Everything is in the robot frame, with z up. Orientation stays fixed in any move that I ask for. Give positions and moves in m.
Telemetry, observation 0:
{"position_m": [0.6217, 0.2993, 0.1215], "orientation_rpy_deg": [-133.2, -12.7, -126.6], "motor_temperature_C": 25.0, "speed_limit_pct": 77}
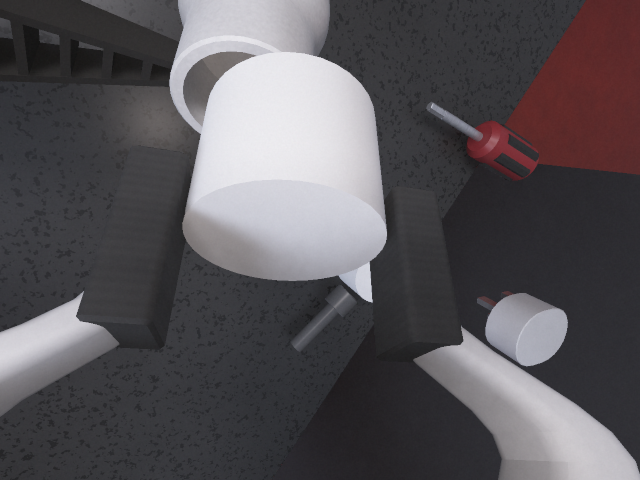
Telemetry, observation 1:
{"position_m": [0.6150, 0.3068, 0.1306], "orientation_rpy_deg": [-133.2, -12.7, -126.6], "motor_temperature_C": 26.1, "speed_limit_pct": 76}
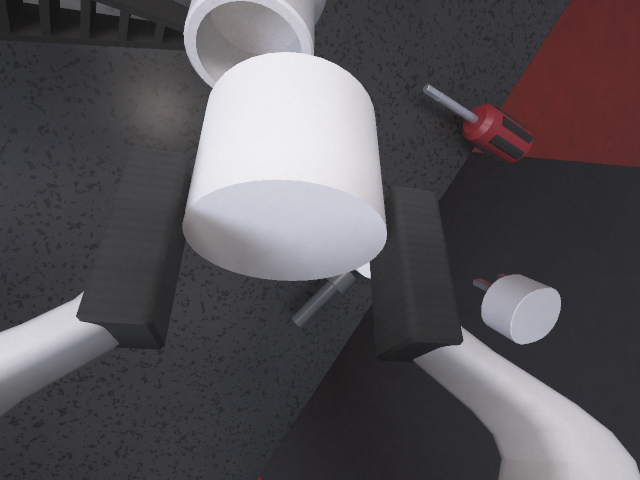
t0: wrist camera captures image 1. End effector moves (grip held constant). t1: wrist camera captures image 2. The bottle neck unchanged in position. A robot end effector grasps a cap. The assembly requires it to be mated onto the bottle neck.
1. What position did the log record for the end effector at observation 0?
[0.6217, 0.2993, 0.1215]
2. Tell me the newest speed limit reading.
76%
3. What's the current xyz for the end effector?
[0.6150, 0.3068, 0.1306]
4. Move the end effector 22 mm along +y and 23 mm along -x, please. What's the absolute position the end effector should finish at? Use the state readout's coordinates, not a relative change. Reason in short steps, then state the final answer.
Now at [0.6150, 0.3068, 0.1306]
Move by [-0.0230, 0.0220, 0.0000]
x: 0.6150 - 0.0230 = 0.5920
y: 0.3068 + 0.0220 = 0.3288
z: 0.1306 + 0.0000 = 0.1306
Answer: [0.5920, 0.3288, 0.1306]
